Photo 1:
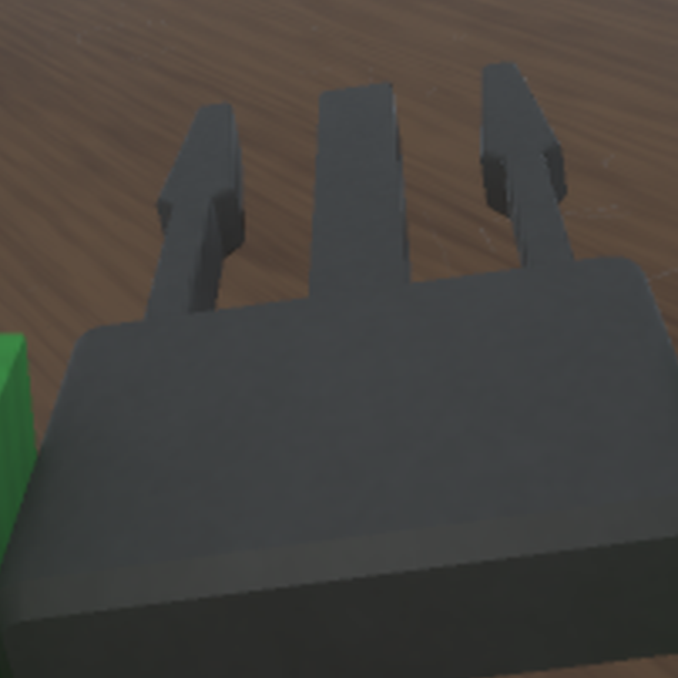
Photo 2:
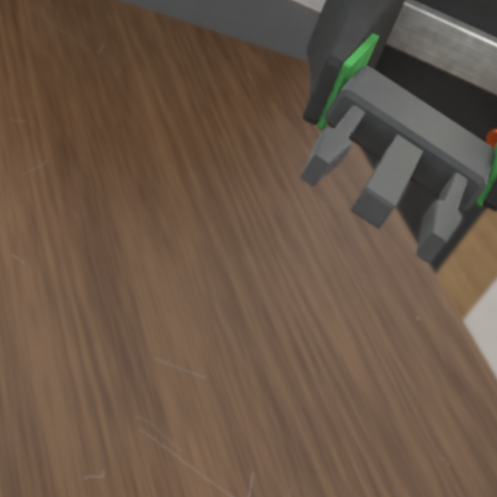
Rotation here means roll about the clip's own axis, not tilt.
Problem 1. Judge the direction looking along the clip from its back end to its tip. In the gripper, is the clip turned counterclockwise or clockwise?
Counterclockwise
